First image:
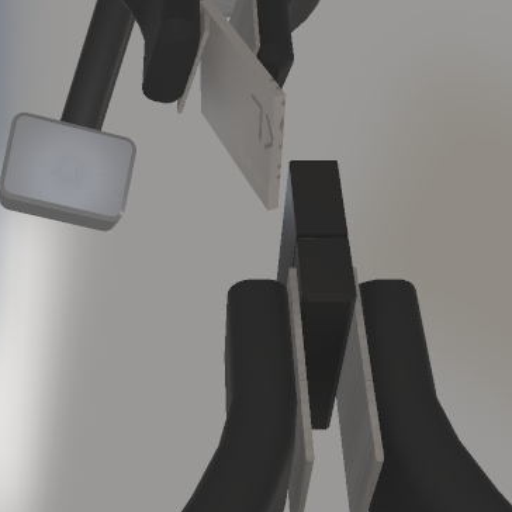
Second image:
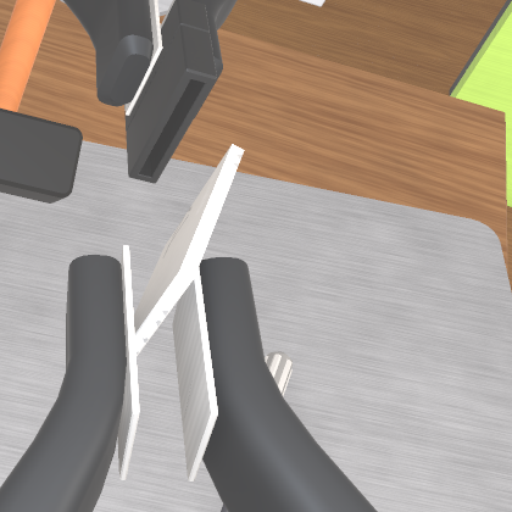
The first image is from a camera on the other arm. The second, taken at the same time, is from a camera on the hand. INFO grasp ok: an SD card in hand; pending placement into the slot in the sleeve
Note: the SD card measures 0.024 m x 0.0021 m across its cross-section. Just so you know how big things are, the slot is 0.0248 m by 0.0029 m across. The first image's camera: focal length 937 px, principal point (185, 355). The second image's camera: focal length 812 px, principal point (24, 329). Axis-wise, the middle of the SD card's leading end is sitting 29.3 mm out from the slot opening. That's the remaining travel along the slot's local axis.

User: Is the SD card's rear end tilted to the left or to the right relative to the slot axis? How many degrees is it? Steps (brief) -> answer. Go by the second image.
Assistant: Leading end at (202, 200)
30 mm back along its center line: (151, 320)
If it were straight, that would be at (221, 352)
The difference has a component of 65.7 px to the left
At about 7.21 px/mm, that's 65.7 / 7.21 = 9.1 mm
Its rear end leans asin(9.1 / 30) = 18° that way, so its leading end points to the right
Answer: Left, 18°
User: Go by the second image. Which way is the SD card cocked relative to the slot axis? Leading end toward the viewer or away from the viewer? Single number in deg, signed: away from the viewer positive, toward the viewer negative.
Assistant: 13
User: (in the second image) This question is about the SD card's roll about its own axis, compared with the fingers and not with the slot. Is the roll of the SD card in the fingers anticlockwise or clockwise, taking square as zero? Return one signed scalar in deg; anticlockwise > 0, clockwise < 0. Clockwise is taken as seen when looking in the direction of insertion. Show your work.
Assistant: Across its leading end, its midline runs from (196, 197) to (207, 203)
Square in the fingers, that would run from (195, 199) to (208, 202)
So it's rolled about 19° clockwise
Answer: -19
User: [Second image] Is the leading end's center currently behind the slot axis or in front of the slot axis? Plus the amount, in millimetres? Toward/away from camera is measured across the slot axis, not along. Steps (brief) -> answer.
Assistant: The second image: leading end at (202, 200), slot at (170, 131)
The first image: leading end at (276, 156), slot at (303, 235)
Let g be the gap along the axis, d the offset away from the second image's camera, and s the offset to the right in the second image
s ≈ 4.2 mm
In the second image it looks 11.7 mm out along the axis: 0.66 g + 0.75 d - 0.01 s = 11.7
In the first image it looks -3.1 mm across the axis (right is positive): 0.64 d + 0.77 s = -3.1
Solving: g = 29.0 mm, d = -9.9 mm
Answer: In front, 9.9 mm
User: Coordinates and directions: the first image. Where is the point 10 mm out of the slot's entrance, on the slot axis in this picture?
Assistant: (298, 187)
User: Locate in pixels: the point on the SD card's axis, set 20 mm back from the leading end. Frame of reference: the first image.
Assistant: (230, 92)
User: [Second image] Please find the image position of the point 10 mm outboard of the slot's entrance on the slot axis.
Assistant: (173, 167)
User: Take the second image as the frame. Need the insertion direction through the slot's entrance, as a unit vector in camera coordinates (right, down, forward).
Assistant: [0.04, -0.81, 0.58]
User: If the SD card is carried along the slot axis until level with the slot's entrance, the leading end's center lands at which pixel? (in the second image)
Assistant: (187, 87)
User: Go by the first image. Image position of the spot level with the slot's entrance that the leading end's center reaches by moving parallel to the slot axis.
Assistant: (287, 285)
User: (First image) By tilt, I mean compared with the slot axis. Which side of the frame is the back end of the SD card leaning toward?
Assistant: Left
